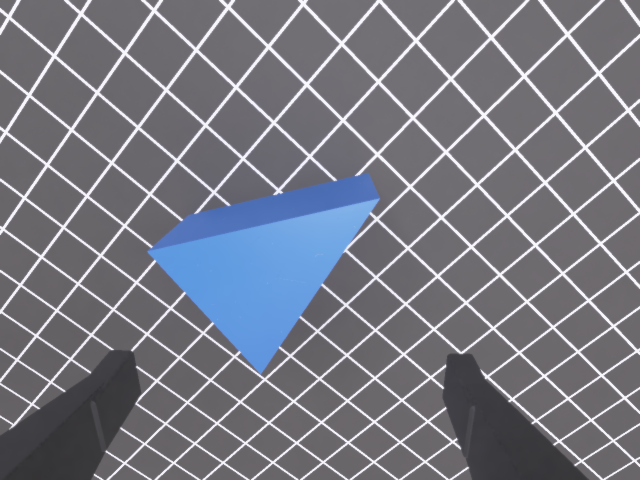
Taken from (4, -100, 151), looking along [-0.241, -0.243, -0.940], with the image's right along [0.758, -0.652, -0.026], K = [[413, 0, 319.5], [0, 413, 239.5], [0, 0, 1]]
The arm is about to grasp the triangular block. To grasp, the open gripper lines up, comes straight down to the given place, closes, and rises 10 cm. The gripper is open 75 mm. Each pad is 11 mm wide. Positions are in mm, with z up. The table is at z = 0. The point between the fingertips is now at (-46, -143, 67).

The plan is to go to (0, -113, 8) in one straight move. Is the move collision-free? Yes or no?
No
